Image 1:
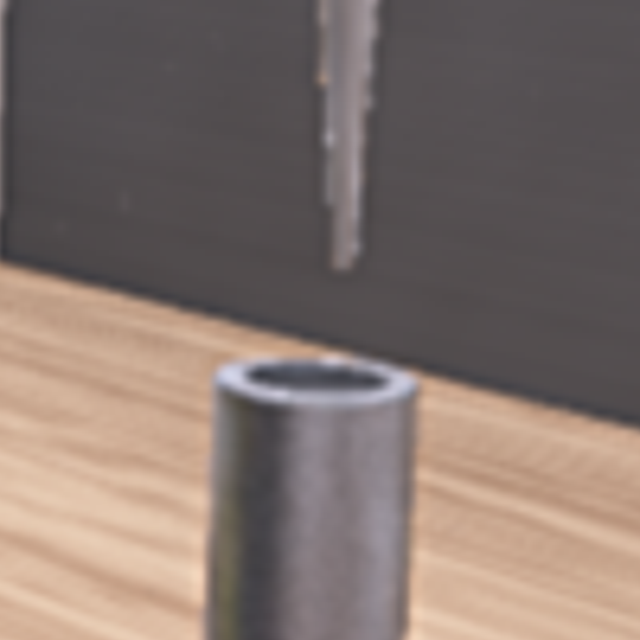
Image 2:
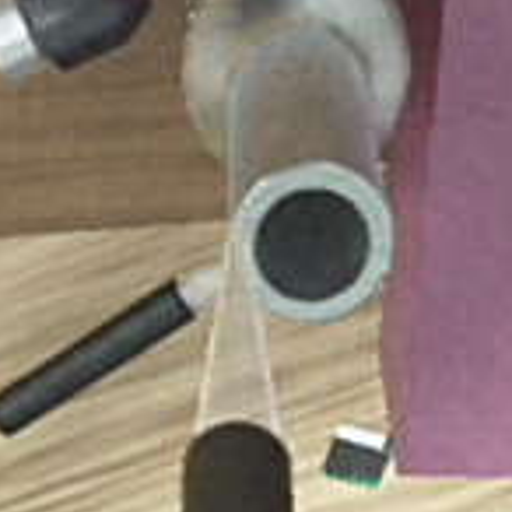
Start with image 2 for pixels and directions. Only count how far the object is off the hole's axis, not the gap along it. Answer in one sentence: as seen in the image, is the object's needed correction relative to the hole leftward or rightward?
Its needed correction is rightward.

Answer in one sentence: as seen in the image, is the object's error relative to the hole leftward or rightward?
Its error is leftward.

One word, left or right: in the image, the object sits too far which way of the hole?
left

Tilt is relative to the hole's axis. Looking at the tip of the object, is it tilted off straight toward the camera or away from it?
Toward

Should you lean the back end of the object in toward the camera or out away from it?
toward

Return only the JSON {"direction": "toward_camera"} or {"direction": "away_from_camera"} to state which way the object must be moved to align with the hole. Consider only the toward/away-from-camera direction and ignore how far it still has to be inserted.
{"direction": "away_from_camera"}

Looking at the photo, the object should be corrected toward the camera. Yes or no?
No
